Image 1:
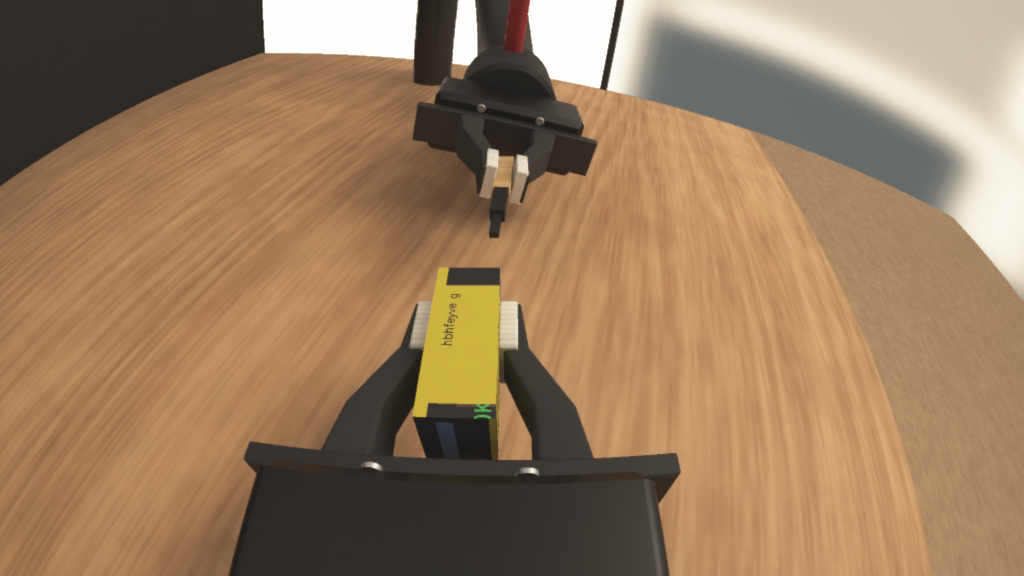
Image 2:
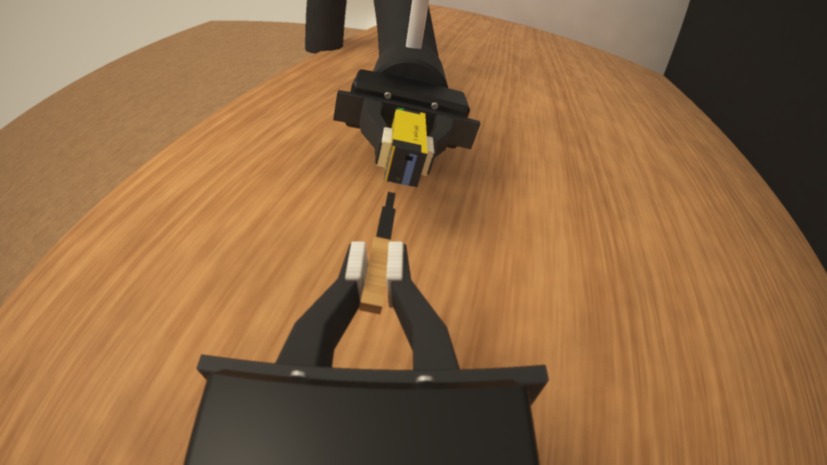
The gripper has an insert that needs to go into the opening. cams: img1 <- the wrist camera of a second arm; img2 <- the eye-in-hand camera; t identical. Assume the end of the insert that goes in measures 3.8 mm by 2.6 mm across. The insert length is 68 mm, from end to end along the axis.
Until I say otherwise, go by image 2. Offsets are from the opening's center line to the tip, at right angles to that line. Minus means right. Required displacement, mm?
-8 mm
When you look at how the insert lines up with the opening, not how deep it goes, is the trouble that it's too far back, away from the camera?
Yes
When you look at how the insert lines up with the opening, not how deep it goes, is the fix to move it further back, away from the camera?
No
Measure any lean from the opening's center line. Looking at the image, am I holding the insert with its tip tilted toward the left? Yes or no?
No
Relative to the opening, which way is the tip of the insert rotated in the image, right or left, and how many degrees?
Right, 3 degrees
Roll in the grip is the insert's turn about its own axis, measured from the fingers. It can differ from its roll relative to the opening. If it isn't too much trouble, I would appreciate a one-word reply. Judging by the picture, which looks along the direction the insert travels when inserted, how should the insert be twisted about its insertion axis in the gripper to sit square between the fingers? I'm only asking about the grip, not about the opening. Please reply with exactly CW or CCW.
CCW
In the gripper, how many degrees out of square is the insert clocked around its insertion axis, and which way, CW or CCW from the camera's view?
13° CW
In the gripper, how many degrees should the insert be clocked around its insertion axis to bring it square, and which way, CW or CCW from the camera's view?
13° CCW
